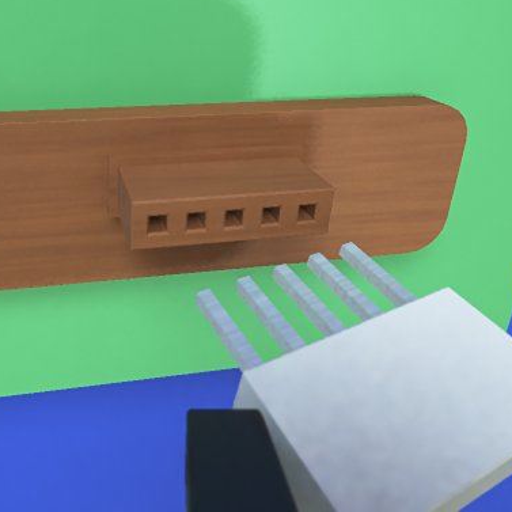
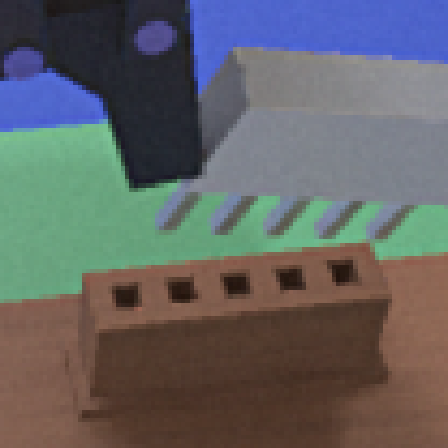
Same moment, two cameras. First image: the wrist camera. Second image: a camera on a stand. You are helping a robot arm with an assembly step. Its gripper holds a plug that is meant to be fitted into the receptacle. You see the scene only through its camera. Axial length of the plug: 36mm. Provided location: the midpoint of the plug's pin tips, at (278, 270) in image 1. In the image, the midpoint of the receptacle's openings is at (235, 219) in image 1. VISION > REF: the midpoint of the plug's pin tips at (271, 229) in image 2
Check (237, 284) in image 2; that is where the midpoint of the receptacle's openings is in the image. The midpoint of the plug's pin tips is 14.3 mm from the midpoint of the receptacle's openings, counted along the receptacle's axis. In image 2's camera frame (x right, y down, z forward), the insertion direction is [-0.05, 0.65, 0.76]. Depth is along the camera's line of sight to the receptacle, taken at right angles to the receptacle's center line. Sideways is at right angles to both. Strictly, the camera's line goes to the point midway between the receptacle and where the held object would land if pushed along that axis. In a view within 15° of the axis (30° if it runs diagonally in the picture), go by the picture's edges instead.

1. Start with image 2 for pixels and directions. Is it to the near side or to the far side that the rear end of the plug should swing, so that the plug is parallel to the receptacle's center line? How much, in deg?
far side, 4°
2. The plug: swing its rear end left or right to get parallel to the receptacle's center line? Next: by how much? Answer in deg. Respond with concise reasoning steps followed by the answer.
Leading end at (271, 229)
30 mm back along its center line: (372, 111)
If it were straight, that would be at (303, 78)
The difference has a component of 73.7 px right
At about 8.09 px/mm, that's 73.7 / 8.09 = 9.1 mm
Its rear end leans asin(9.1 / 30) = 18° that way, so its leading end points left
So: left, 18°
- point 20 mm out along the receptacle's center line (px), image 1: (282, 283)
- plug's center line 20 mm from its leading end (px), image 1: (371, 370)
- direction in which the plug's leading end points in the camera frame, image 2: [-0.33, 0.51, 0.80]
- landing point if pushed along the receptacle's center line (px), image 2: (258, 292)
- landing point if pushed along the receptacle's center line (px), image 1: (245, 227)
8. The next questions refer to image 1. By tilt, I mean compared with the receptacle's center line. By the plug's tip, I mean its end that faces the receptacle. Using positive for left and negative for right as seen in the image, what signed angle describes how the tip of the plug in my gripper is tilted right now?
5°
